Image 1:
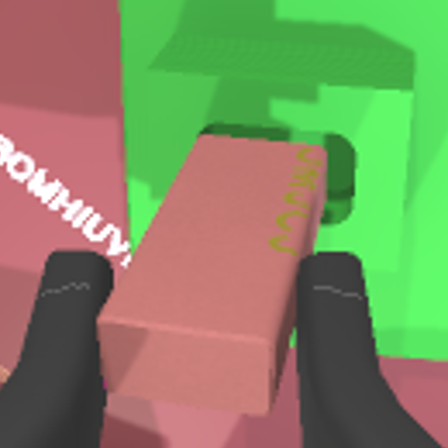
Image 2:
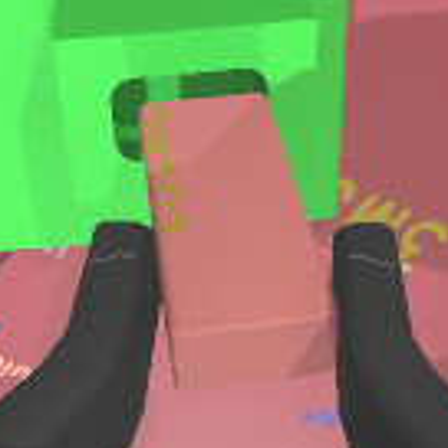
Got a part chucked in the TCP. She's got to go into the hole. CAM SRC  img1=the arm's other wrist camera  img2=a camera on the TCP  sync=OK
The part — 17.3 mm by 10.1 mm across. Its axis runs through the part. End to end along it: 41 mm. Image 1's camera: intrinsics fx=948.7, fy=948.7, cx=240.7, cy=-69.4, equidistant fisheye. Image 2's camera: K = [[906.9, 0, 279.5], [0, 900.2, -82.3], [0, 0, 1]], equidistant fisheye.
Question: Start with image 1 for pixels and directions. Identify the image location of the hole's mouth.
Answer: (274, 175)
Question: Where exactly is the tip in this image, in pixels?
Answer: (260, 172)
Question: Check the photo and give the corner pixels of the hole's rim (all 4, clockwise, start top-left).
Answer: (195, 120), (357, 134), (351, 227), (196, 211)
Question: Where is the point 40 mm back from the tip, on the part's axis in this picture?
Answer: (185, 363)
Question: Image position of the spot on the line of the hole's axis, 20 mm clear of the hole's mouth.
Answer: (245, 257)
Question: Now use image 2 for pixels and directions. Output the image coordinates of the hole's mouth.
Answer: (191, 116)
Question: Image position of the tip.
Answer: (204, 126)
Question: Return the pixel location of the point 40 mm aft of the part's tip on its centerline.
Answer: (255, 348)
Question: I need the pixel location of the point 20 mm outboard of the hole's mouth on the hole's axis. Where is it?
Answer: (210, 211)
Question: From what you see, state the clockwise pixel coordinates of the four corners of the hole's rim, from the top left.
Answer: (108, 80), (268, 65), (268, 149), (117, 163)
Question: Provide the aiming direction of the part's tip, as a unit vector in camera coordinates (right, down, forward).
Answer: [-0.20, -0.38, 0.90]
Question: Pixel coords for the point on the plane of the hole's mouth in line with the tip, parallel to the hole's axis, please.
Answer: (203, 121)
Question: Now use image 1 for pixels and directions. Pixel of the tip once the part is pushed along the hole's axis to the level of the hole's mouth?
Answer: (262, 167)
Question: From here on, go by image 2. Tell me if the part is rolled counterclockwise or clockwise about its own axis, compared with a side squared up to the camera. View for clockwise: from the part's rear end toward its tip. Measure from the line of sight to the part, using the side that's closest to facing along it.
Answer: Clockwise
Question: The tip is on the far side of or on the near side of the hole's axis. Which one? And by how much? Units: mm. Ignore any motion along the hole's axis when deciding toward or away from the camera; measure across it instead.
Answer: Far side, 1 mm
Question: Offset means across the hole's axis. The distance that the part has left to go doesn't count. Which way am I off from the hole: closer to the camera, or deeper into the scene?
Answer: Deeper into the scene.
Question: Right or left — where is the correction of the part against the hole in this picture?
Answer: Left
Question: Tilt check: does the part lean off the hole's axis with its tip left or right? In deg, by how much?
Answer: 0°
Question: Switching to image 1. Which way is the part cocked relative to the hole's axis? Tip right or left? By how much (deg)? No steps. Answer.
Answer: 0°
